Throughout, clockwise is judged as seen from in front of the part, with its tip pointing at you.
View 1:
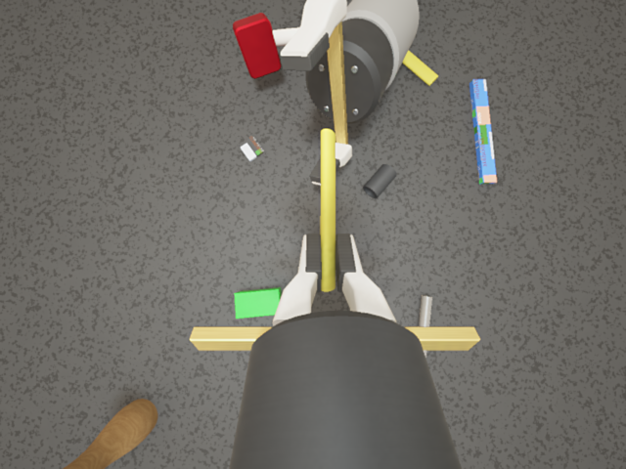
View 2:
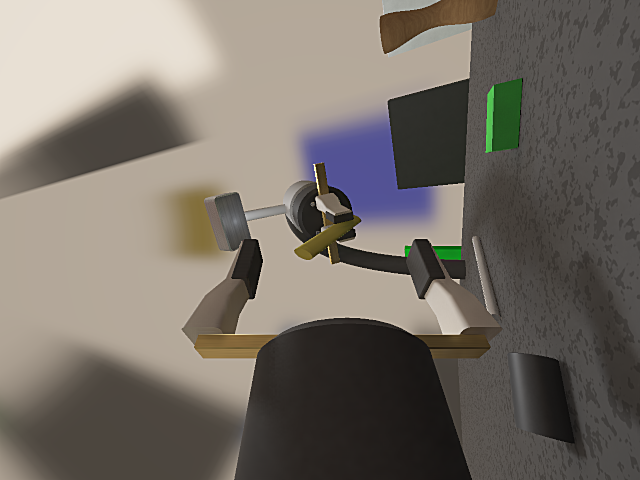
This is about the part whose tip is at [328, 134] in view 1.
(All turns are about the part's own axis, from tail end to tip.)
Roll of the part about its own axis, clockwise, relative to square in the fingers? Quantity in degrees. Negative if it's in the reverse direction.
16
